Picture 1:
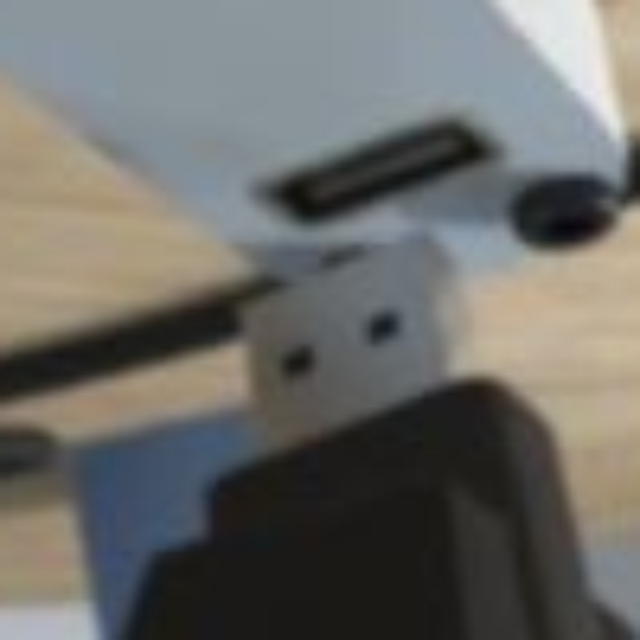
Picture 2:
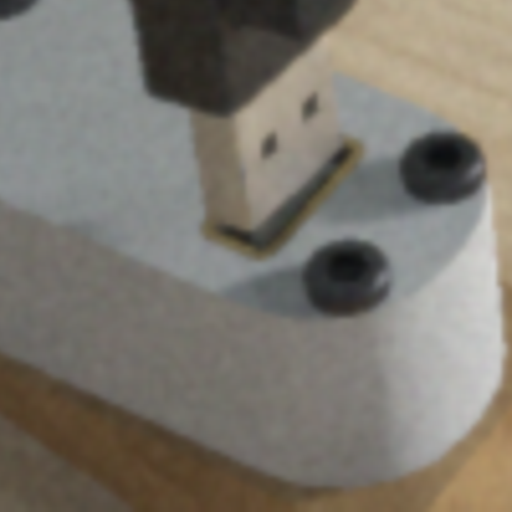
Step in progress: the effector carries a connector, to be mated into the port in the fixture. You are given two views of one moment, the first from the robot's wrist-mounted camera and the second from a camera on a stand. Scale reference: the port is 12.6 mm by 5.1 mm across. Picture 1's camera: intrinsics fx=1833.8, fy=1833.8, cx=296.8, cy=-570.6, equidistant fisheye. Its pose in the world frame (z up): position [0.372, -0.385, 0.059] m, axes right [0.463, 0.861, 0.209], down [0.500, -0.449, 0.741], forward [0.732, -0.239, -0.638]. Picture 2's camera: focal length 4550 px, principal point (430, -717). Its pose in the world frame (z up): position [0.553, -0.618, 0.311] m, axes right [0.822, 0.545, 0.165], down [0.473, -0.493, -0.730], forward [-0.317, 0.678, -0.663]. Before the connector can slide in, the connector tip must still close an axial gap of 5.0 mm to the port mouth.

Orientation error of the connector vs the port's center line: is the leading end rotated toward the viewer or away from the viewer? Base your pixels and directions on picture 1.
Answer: Away
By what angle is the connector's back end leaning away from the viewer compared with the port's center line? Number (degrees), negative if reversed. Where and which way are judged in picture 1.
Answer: -8.9
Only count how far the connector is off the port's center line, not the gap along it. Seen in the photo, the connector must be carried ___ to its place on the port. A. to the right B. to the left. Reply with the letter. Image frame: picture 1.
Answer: A
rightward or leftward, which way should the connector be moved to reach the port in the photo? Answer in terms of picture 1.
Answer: rightward
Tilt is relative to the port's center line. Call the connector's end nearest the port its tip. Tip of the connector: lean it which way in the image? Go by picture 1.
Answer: Right
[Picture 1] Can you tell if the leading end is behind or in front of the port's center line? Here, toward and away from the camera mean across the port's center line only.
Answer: Behind
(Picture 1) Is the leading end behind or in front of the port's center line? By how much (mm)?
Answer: 3.7 mm behind
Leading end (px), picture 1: (349, 284)
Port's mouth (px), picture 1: (378, 174)
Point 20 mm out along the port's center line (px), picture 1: (416, 493)
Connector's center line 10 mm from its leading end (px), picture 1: (371, 426)
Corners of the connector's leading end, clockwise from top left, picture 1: (238, 304), (422, 223), (460, 261), (279, 339)
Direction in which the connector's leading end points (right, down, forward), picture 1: [-0.10, -0.43, 0.90]
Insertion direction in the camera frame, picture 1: [-0.07, -0.57, 0.82]
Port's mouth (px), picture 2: (283, 189)
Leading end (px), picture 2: (275, 182)
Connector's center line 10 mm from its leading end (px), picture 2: (257, 71)
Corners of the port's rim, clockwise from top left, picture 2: (303, 127), (357, 149), (264, 253), (209, 230)
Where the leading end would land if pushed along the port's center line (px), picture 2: (281, 231)
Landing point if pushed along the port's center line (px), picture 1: (341, 210)
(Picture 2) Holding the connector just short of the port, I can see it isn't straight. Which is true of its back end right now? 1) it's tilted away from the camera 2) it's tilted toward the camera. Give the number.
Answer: 1
